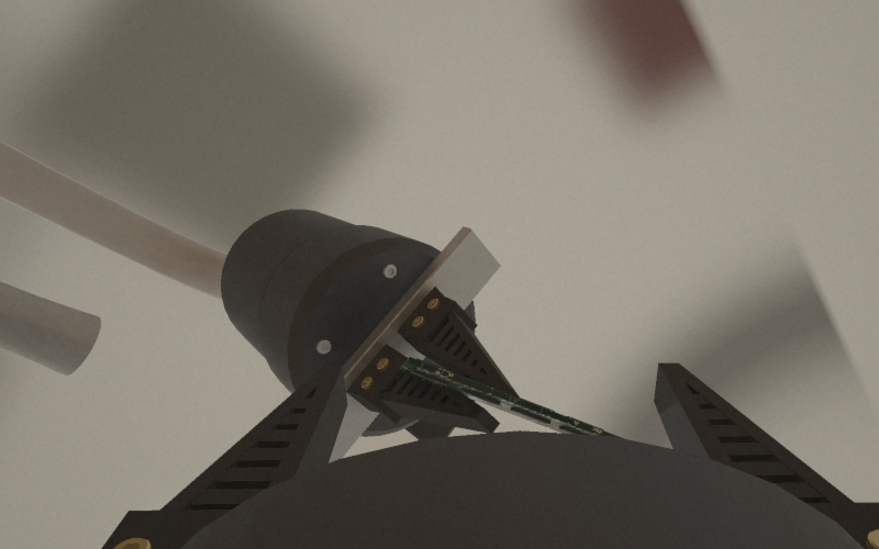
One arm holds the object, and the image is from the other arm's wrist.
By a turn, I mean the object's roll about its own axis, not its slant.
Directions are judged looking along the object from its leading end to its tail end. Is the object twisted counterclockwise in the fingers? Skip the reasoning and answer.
Yes
